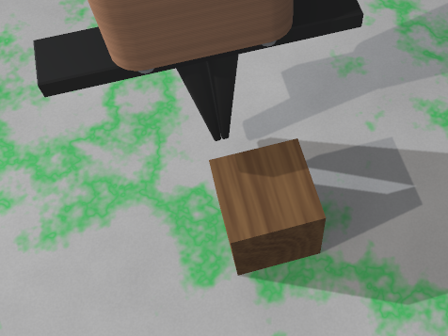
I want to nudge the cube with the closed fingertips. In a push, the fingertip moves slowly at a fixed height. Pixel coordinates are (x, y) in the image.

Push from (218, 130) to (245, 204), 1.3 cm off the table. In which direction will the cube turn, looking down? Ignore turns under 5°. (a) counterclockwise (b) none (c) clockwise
a
